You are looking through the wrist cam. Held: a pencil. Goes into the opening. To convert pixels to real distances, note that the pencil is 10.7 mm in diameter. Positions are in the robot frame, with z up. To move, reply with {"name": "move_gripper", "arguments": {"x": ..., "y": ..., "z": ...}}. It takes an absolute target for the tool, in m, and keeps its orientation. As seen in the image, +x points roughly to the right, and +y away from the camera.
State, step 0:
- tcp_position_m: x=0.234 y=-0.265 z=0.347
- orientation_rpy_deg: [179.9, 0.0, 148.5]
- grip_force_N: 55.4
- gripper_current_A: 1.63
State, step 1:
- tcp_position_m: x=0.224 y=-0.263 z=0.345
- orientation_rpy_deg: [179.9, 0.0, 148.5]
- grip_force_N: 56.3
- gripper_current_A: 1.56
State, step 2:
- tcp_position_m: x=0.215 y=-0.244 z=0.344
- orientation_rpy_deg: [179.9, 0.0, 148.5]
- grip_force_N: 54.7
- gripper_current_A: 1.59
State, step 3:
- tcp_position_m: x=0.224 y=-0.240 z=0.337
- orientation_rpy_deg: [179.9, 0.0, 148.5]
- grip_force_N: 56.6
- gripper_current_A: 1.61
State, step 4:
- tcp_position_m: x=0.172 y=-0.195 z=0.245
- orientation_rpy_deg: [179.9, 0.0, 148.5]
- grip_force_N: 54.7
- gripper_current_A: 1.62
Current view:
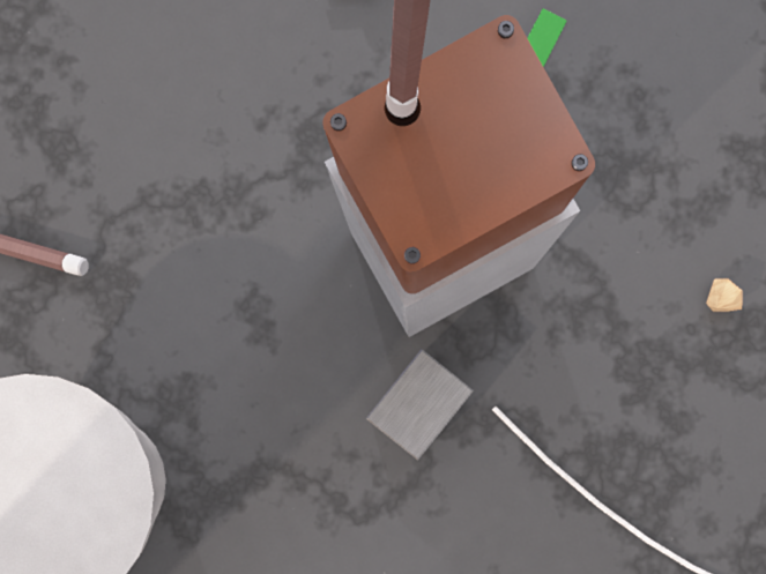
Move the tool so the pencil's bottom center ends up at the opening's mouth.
{"name": "move_gripper", "arguments": {"x": 0.173, "y": -0.196, "z": 0.245}}

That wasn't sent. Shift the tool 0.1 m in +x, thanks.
{"name": "move_gripper", "arguments": {"x": 0.272, "y": -0.195, "z": 0.245}}
